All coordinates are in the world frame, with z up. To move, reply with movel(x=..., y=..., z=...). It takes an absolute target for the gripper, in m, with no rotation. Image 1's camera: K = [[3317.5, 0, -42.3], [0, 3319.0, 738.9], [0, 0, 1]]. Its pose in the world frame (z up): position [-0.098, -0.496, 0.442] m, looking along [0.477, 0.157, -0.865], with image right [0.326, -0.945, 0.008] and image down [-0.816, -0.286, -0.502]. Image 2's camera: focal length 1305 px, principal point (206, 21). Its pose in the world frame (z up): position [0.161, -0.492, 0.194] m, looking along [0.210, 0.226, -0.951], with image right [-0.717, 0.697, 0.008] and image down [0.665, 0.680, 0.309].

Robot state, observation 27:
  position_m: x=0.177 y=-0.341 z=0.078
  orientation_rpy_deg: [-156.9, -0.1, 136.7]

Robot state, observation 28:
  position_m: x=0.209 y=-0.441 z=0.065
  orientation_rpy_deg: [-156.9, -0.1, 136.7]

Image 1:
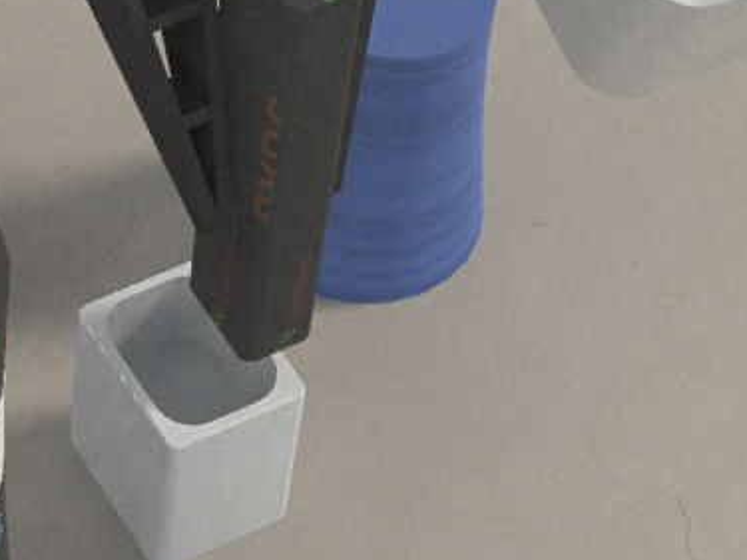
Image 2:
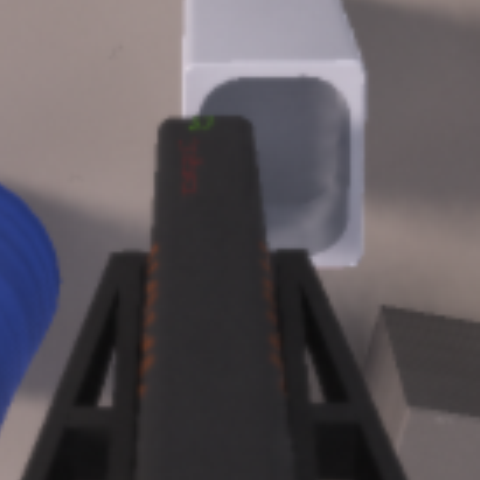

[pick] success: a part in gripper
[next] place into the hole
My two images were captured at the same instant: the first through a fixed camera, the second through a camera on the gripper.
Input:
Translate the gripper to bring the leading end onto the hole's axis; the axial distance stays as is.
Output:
movel(x=0.203, y=-0.434, z=0.065)
